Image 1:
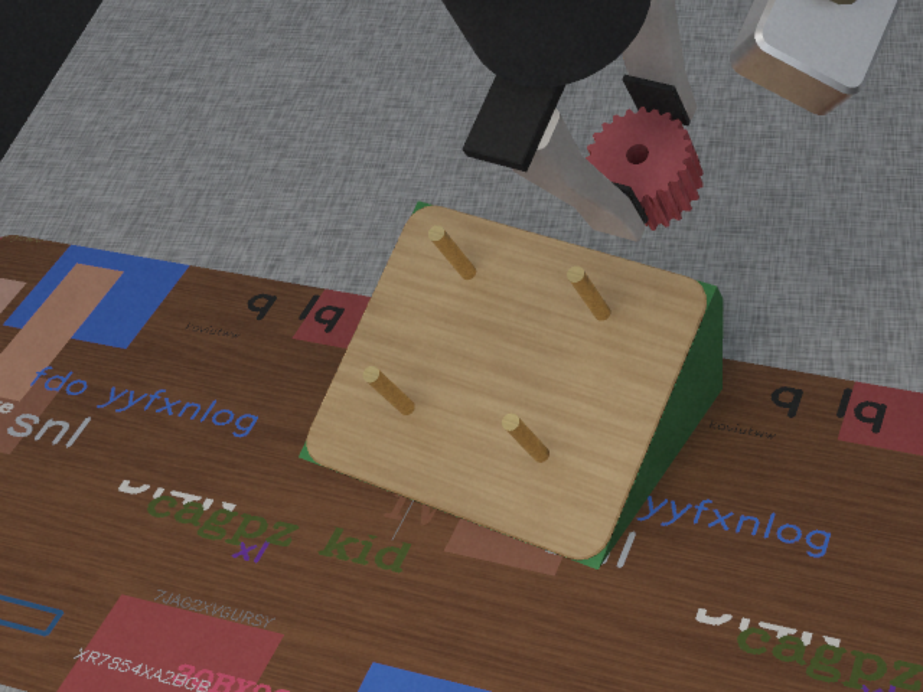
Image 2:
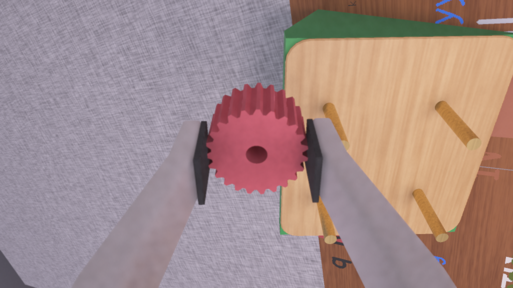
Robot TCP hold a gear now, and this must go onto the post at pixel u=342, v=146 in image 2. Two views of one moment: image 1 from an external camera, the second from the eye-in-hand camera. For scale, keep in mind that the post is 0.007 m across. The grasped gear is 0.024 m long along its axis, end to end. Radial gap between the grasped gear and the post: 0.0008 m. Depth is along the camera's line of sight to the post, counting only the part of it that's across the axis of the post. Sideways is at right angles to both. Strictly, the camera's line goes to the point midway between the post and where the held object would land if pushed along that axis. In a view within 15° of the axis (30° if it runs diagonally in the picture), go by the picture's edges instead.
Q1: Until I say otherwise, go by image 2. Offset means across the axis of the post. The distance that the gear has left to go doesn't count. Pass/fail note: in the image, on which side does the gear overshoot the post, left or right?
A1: Left

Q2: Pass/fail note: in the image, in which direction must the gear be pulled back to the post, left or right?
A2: Right

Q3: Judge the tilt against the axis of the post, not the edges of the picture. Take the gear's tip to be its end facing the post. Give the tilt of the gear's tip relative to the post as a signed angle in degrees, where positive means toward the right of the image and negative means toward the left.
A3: +2°

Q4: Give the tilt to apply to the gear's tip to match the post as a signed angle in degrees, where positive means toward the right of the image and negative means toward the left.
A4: -2°

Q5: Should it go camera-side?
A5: No.

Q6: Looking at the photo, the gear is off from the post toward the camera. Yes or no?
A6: Yes

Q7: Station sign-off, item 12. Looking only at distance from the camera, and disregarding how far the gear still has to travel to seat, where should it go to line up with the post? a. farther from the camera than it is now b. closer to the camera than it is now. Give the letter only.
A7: a
